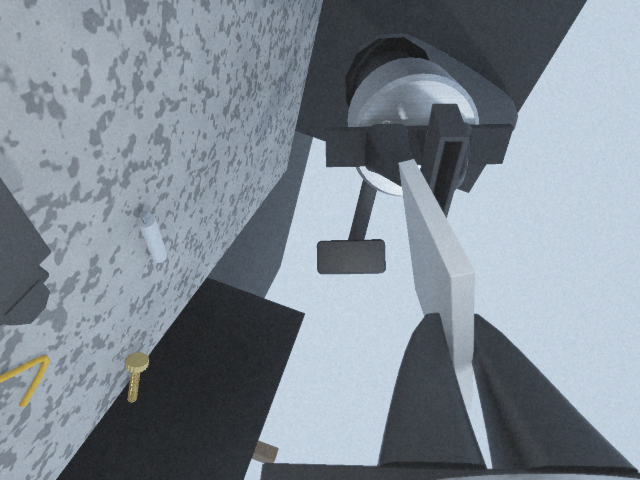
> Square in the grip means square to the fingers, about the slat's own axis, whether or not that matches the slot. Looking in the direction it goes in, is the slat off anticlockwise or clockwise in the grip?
anticlockwise

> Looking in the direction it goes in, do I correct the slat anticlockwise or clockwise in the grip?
clockwise

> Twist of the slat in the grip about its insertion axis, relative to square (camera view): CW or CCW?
CCW

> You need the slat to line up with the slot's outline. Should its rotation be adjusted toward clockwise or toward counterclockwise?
It should be adjusted toward clockwise.

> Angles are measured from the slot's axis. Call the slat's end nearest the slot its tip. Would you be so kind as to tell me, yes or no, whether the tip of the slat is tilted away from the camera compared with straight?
Yes

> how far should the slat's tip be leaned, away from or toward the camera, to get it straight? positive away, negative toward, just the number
-5.9°

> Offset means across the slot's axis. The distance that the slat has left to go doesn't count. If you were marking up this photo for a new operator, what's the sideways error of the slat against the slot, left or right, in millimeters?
Left, 10.2 mm

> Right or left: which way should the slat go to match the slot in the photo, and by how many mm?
Right, 10.2 mm

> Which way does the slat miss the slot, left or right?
left

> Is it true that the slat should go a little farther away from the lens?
Yes

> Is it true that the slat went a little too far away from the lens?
No

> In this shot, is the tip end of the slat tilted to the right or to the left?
It's tilted to the left.

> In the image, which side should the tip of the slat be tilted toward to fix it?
Right

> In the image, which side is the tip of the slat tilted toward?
Left
